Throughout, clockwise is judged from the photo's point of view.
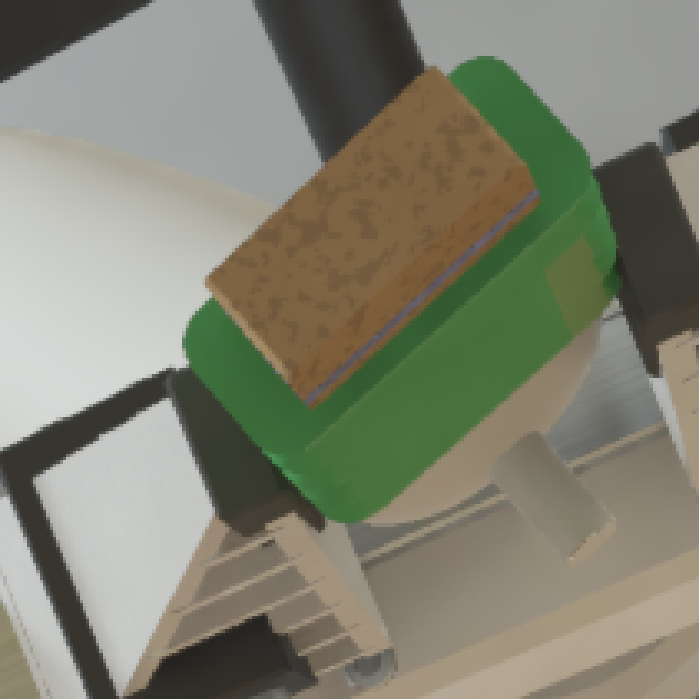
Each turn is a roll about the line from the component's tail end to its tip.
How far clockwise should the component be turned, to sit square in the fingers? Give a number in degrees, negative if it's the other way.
18
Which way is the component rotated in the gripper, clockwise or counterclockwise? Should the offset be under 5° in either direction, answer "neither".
counterclockwise
